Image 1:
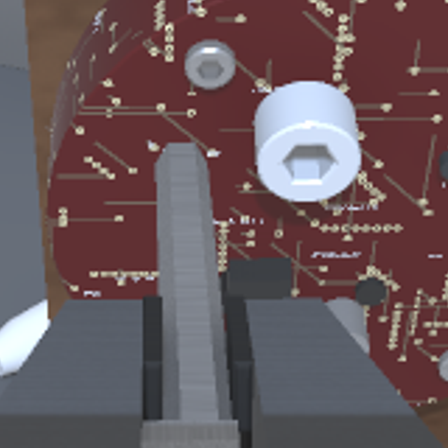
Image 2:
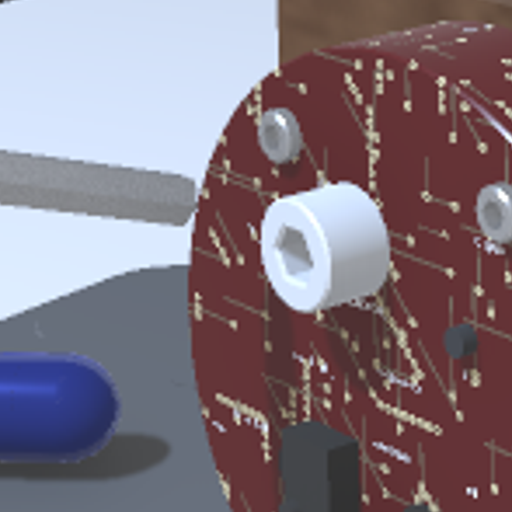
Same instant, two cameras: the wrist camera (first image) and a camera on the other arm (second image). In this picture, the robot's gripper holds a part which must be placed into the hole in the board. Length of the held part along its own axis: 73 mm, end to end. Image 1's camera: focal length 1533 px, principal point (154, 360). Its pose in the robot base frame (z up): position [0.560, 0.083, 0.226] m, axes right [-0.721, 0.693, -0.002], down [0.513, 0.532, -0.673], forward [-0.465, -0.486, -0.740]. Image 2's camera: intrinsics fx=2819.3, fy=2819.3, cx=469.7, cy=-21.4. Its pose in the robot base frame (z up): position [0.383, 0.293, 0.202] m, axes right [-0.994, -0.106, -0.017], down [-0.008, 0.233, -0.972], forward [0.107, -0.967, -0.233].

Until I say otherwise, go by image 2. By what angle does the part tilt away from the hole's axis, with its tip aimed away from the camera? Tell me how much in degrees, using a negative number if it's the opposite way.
8

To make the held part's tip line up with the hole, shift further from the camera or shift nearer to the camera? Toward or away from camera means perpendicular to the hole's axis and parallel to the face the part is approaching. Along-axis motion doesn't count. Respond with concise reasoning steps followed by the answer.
Image 2: tip at (184, 200), hole at (293, 256)
Image 1: tip at (181, 162), hole at (309, 165)
Let g be the gap along the axis, d the offset away from image 2's camera, and s the offset downward in image 2
s ≈ -9.7 mm
In image 2 it looks 10.8 mm out along the axis: 0.83 g + 0.56 d + 0.01 s = 10.8
In image 1 it looks -16.2 mm across the axis (right is positive): -0.97 d + 0.23 s = -16.2
Solving: g = 3.4 mm, d = 14.4 mm
So: Nearer

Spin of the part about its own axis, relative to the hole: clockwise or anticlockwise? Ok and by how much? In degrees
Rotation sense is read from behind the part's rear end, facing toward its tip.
0°

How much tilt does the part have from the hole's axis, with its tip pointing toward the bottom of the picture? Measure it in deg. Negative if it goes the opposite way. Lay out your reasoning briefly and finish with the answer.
Tip at (184, 200)
20 mm back along its center line: (46, 183)
If it were straight, that would be at (40, 237)
The difference has a component of 50.9 px toward the top of the picture
At about 8.68 px/mm, that's 50.9 / 8.68 = 5.9 mm
Its rear end leans asin(5.9 / 20) = 17° that way, so its tip points toward the bottom of the picture
So: 17
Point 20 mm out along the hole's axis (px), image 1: (320, 271)
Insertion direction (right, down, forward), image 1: [0.00, -0.74, 0.67]
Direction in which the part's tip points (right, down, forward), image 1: [-0.01, -0.49, 0.87]
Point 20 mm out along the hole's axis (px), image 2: (149, 296)
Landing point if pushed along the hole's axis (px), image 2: (208, 194)
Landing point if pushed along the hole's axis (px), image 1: (180, 144)

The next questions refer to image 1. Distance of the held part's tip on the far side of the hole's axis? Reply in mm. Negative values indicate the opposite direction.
-5.1

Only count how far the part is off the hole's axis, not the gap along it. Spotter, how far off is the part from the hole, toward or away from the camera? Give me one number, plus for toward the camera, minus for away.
+5.1 mm
